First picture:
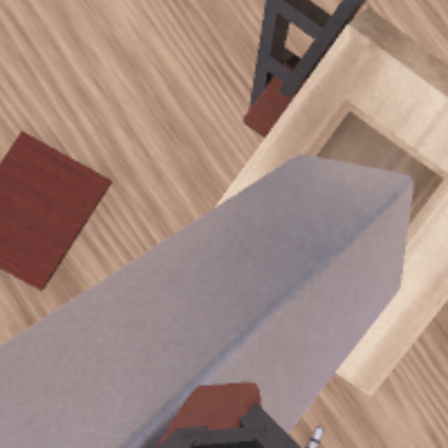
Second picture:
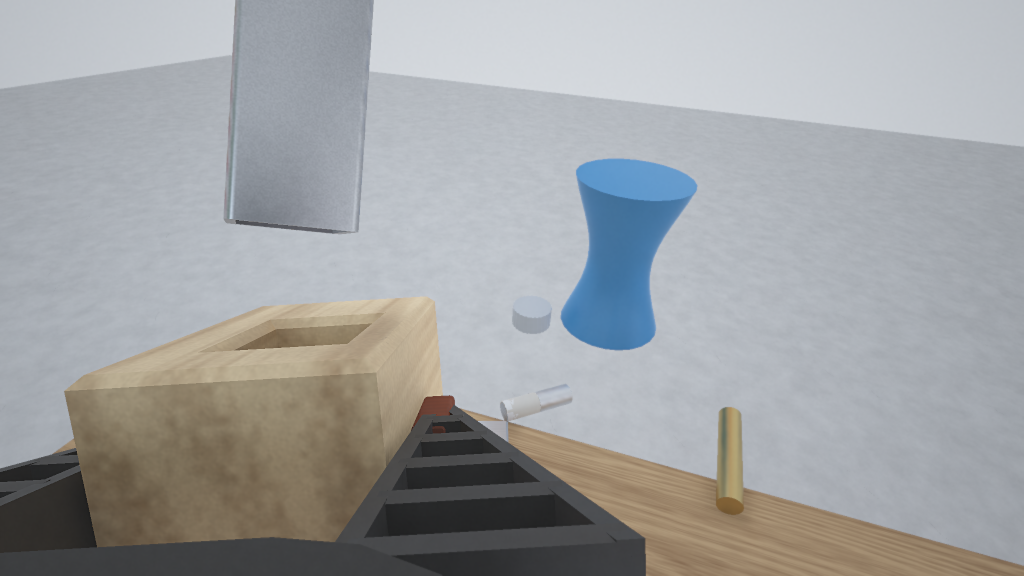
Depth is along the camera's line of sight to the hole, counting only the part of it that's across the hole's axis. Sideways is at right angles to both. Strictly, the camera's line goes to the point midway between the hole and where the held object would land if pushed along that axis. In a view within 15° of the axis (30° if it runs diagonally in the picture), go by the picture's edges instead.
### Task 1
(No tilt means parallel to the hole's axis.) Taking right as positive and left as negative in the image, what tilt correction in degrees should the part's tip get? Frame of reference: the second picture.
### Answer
10°
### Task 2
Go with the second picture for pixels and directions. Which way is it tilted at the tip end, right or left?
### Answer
left
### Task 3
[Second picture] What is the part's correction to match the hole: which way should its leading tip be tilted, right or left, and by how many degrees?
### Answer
Right, 10 degrees
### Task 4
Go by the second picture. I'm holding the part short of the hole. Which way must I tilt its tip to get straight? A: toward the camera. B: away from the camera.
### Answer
B
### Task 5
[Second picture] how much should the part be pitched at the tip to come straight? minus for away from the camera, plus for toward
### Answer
-3°
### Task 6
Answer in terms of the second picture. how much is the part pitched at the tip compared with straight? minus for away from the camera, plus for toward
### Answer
+3°
